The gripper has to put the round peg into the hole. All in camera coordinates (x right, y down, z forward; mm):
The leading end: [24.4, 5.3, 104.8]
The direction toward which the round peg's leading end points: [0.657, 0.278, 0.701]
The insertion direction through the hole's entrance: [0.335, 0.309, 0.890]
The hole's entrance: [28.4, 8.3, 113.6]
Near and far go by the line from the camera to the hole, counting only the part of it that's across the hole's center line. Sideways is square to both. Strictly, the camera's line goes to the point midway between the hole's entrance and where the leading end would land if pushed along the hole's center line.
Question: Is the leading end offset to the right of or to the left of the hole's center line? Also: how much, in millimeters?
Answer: 1 mm left
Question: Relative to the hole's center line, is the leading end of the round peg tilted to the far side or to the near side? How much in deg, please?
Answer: 9° to the near side
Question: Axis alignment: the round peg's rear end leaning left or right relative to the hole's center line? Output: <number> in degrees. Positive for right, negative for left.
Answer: -20
